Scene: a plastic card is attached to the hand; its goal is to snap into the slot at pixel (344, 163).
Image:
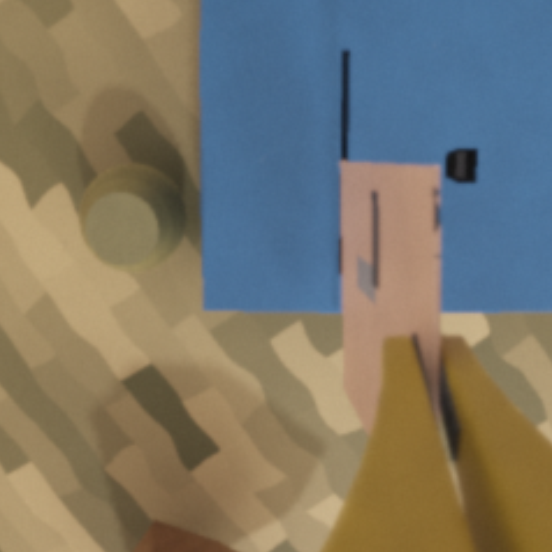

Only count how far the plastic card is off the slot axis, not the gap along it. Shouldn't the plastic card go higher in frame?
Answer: Yes
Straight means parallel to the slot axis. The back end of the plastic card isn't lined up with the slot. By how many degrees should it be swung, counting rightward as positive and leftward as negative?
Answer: -6°
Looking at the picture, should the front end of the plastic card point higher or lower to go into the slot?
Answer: higher
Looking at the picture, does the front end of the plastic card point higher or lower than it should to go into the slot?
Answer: lower
